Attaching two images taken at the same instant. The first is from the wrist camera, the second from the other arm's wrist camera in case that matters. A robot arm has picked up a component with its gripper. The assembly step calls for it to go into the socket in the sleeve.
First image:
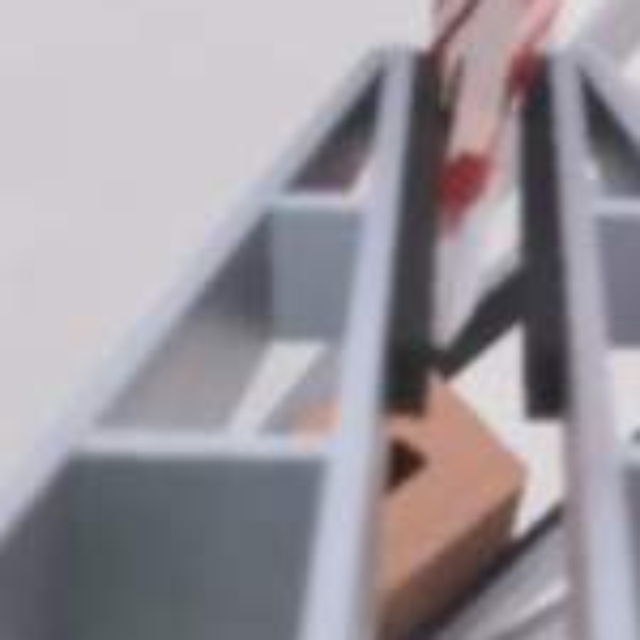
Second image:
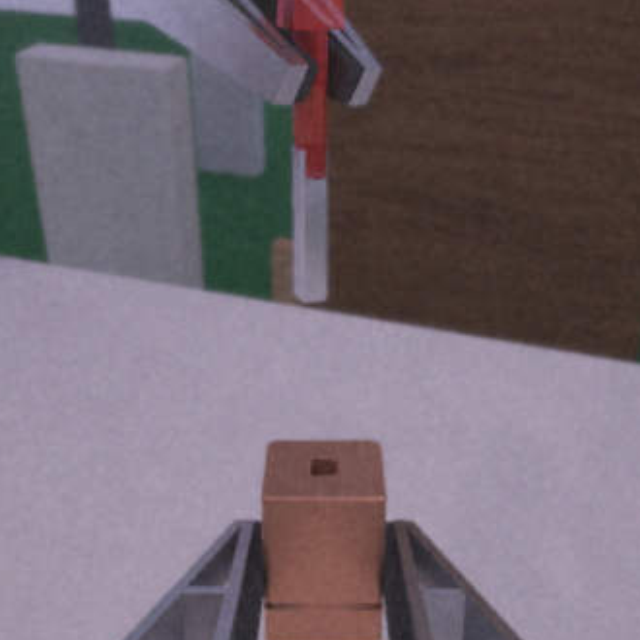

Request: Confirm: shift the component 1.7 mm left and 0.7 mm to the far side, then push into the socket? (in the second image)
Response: Not yet. That move goes the wrong way. Turn the component 16° clockwise, as seen from its rear end. Shift the component 1.7 mm right and 0.7 mm to the far side. Then slide it straight in.
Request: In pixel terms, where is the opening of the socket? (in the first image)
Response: [392, 464]
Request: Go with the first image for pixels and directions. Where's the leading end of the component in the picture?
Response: [441, 318]
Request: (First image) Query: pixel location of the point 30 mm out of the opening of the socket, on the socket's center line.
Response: [427, 261]
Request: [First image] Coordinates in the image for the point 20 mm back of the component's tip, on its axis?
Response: [471, 159]
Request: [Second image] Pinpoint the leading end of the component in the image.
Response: [310, 297]
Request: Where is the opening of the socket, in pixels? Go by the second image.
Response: [323, 466]
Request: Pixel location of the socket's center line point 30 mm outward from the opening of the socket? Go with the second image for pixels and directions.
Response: [324, 245]
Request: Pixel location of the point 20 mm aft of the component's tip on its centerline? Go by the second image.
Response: [310, 128]
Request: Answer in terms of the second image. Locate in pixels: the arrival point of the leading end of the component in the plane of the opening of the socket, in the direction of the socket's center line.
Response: [311, 469]
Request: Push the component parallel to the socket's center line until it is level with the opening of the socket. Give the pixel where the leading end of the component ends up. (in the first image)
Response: [413, 474]
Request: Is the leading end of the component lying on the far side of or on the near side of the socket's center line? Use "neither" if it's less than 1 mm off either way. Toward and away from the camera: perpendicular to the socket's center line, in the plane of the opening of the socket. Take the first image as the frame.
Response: neither
